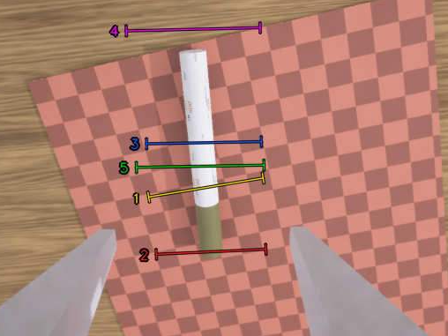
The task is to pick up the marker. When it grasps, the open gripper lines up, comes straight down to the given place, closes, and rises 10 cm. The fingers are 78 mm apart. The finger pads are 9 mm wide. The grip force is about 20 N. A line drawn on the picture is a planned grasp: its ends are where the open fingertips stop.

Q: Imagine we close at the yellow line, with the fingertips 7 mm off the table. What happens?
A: It's held firmly, and lifts cleanly.
